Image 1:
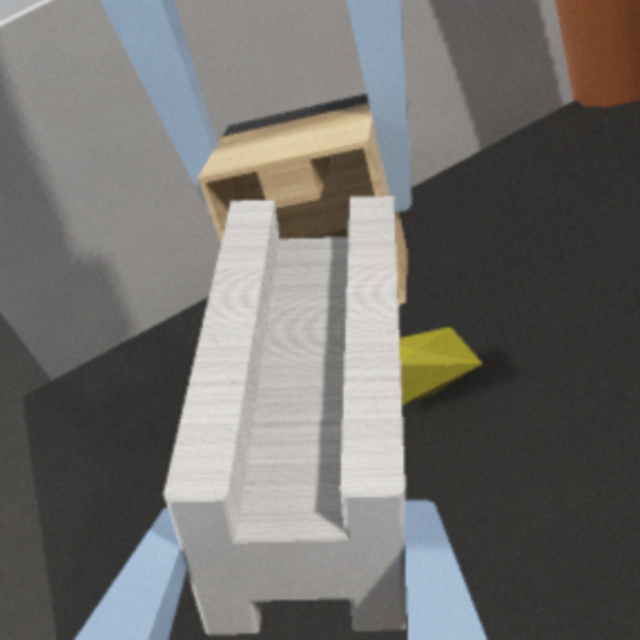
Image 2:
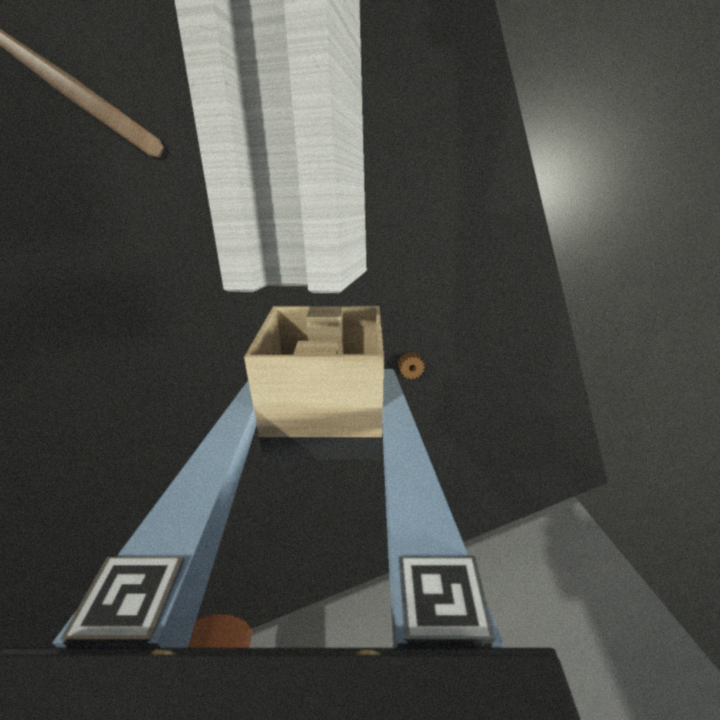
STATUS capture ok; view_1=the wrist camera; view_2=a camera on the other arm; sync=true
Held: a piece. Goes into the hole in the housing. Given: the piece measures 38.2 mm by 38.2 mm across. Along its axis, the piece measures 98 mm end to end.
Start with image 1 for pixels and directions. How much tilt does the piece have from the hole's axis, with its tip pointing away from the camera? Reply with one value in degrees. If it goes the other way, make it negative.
-6
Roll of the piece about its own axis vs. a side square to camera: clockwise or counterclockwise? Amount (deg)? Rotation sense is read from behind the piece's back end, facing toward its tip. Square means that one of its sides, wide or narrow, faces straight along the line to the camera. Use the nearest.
counterclockwise, 8°
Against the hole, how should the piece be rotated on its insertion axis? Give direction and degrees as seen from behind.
Anticlockwise 11°
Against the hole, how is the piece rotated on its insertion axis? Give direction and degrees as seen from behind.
Clockwise 11°
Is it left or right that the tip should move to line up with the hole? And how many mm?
left, 4.8 mm
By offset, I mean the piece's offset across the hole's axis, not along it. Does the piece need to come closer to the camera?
No.
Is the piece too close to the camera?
Yes.
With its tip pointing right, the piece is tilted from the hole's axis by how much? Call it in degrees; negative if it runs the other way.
-5
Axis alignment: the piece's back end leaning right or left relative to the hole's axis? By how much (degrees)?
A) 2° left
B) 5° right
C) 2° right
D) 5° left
B
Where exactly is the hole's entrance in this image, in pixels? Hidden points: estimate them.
(305, 243)
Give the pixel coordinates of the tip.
(318, 268)
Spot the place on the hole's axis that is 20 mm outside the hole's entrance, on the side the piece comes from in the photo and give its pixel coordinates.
(297, 276)
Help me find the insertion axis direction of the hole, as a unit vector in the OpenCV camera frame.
[0.04, -0.64, 0.77]
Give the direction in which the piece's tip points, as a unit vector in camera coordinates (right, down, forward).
[-0.01, -0.72, 0.69]
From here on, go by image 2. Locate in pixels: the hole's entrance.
(320, 328)
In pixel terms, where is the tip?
(302, 281)
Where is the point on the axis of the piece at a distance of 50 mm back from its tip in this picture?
(287, 114)
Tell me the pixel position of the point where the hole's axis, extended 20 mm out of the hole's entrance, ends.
(317, 275)
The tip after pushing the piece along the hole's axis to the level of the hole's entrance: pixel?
(306, 328)
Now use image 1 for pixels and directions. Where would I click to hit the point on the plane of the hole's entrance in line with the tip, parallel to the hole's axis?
(325, 239)
